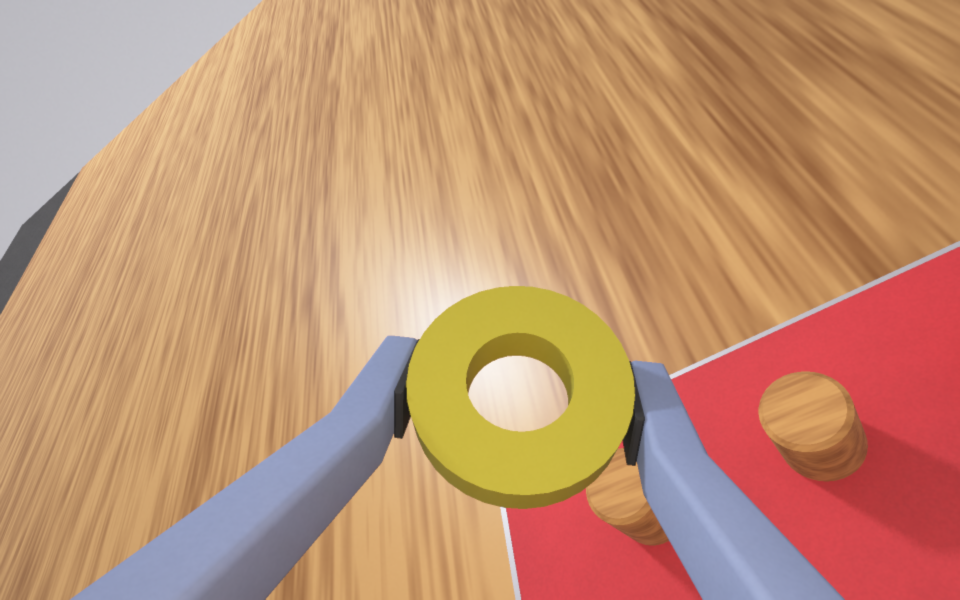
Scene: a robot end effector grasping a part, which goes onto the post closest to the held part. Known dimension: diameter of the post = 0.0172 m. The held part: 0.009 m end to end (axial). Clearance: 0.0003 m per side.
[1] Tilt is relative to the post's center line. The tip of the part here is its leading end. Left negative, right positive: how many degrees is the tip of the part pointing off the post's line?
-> -33°
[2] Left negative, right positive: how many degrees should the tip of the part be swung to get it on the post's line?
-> 33°
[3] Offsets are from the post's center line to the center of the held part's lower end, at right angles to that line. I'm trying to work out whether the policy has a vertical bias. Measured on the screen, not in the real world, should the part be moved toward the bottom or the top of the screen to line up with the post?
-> Bottom
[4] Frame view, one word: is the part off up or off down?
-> up
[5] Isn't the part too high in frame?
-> Yes
